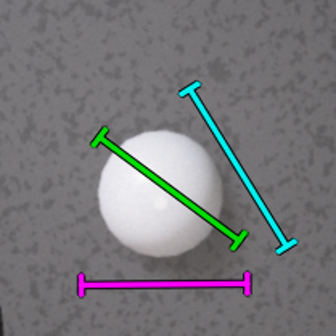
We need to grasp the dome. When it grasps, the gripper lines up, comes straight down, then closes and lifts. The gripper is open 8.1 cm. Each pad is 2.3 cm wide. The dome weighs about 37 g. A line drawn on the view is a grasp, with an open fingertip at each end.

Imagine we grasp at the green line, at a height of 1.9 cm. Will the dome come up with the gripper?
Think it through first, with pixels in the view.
Open fingertips: (99, 137) and (238, 240)
Way in: clear.
The fingers overlap it by 1.2 cm from their tips.
They meet a corner or a slope.
That's too steep for friction to hold.
Answer: No.
